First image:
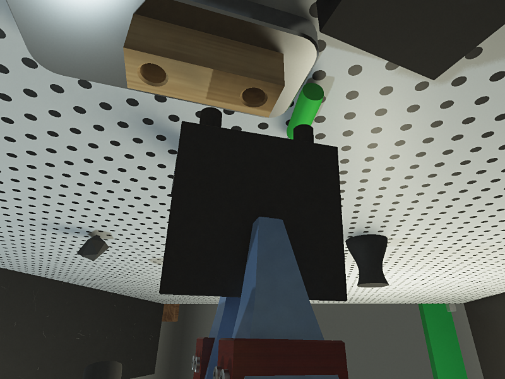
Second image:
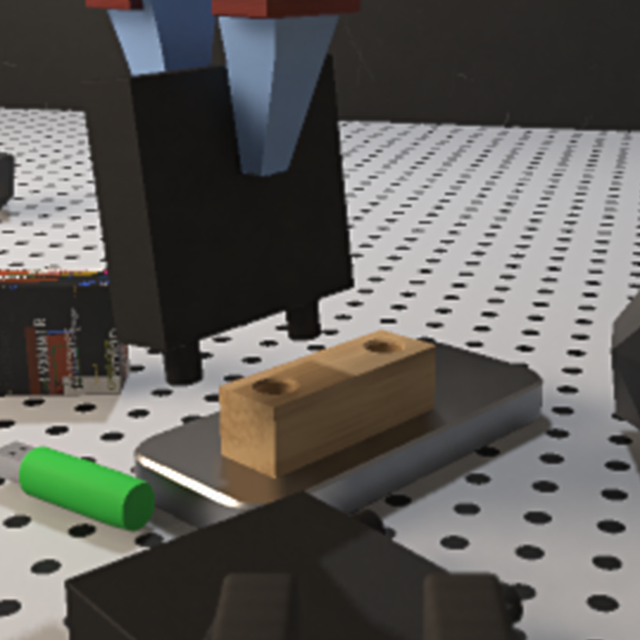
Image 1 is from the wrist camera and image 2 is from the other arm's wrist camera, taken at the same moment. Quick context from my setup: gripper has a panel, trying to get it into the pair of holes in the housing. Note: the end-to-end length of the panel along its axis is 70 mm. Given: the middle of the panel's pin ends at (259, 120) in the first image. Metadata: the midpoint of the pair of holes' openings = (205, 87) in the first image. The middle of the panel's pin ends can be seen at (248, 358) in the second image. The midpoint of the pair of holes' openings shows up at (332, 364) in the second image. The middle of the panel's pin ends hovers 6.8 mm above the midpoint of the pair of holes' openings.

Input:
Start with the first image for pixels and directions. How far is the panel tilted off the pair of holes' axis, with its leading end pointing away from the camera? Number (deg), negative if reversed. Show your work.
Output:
If it were straight, the panel would be seen about 51° from end-on
It's seen about 58° from end-on
Its tail end leans 58 - 51 = 7° further from the camera, so its leading end points nearer to the camera
Answer: -7
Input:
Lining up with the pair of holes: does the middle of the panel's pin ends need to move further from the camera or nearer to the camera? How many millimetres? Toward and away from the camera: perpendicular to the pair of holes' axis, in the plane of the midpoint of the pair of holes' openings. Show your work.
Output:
The first image: leading end at (259, 120), pair of holes at (205, 87)
The second image: leading end at (248, 358), pair of holes at (332, 364)
Let g be the gap along the axis, d the offset away from the first image's camera, and s the offset to the right in the first image
s ≈ 22.5 mm
In the first image it looks 9.6 mm out along the axis: 0.72 g + 0.69 d - 0.09 s = 9.6
In the second image it looks -20.4 mm across the axis (right is positive): -0.83 d - 0.55 s = -20.4
Solving: g = 6.9 mm, d = 9.7 mm
Answer: nearer, 9.7 mm
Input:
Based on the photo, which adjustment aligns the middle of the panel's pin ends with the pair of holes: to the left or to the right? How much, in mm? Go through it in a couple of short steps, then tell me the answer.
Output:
Leading end at (259, 120), pair of holes at (205, 87)
Gap along the axis ≈ 6.8 mm
Pushed straight in, it lands at (259, 108)
Its miss has a component of 55.0 px to the right
Scale that way ≈ 2.44 px/mm
Offset = 55.0 / 2.44 = 22.5 mm
Answer: left, 22.5 mm
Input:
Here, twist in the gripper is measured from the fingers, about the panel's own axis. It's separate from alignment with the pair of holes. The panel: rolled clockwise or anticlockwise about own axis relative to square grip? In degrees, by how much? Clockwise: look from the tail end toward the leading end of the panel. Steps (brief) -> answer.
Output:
Across its leading end, its midline runs from (201, 110) to (312, 130)
Square in the fingers, that would run from (201, 109) to (311, 131)
So it's rolled about 2° anticlockwise
Answer: anticlockwise, 2°
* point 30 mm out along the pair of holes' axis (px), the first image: (197, 151)
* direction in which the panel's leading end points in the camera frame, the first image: [0.04, -0.94, 0.34]
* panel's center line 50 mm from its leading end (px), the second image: (223, 152)
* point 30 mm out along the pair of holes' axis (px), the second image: (331, 251)
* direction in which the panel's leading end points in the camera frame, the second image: [0.10, 0.97, 0.23]
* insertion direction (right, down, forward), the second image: [0.00, 0.96, 0.29]
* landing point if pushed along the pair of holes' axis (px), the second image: (248, 384)
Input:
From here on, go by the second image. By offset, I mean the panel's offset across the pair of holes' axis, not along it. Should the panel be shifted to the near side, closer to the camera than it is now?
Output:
No
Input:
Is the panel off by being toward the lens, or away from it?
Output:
Toward the lens, 12.7 mm.
